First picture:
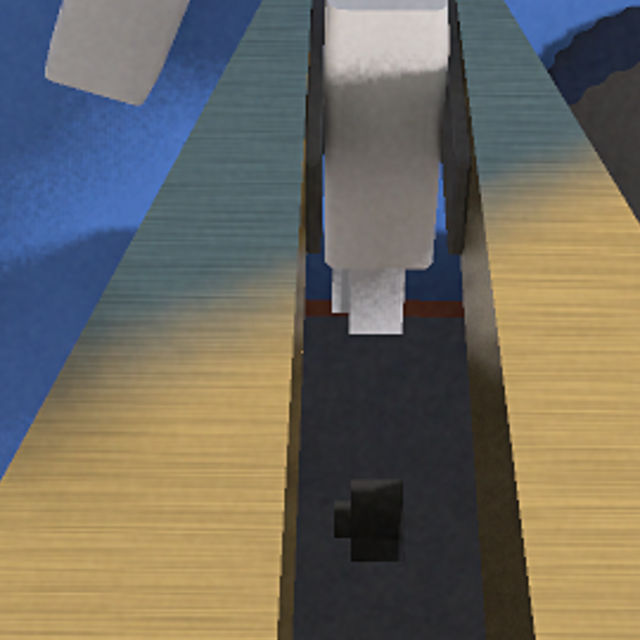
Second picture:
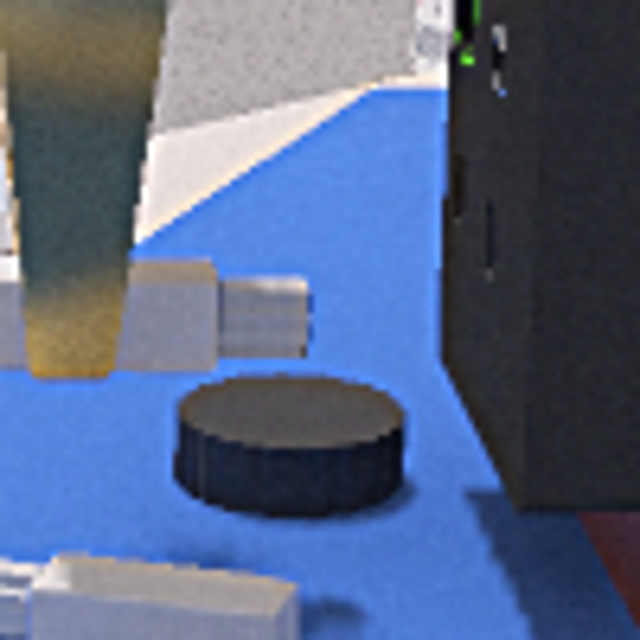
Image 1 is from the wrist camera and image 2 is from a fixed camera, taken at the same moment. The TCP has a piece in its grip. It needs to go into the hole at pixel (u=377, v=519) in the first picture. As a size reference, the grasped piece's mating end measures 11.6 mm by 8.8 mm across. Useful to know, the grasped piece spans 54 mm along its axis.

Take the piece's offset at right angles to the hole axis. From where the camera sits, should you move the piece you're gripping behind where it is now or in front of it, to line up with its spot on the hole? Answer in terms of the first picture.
In front
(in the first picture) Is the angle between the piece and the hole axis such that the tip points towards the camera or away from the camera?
Away
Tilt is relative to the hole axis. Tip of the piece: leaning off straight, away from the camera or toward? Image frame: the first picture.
Away
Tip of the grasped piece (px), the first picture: (375, 298)
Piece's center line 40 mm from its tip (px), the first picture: (383, 68)
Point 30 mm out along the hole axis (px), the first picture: (382, 382)
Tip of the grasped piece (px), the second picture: (305, 319)
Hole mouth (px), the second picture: (489, 240)
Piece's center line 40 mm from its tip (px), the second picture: (61, 314)
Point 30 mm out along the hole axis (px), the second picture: (309, 242)
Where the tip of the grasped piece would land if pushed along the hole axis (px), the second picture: (487, 317)
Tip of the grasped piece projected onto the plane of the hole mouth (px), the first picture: (370, 438)
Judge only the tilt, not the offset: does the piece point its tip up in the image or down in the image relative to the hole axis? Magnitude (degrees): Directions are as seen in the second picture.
Down, 2°
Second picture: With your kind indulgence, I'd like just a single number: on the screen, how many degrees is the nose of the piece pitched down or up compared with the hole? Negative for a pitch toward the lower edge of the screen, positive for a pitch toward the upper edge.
-2°
